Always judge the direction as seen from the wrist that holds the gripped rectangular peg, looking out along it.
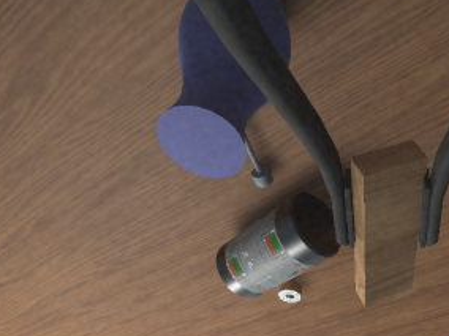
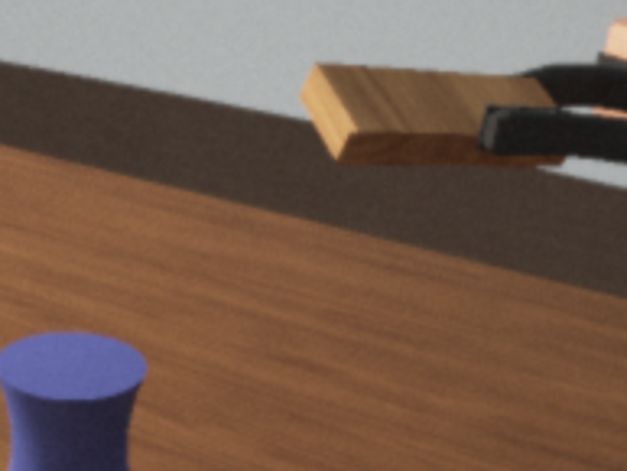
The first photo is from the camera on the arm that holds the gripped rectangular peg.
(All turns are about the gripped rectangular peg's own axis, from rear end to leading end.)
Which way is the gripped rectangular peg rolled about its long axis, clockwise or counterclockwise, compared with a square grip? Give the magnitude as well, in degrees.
Counterclockwise, 26°

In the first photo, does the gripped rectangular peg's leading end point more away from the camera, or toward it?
Away
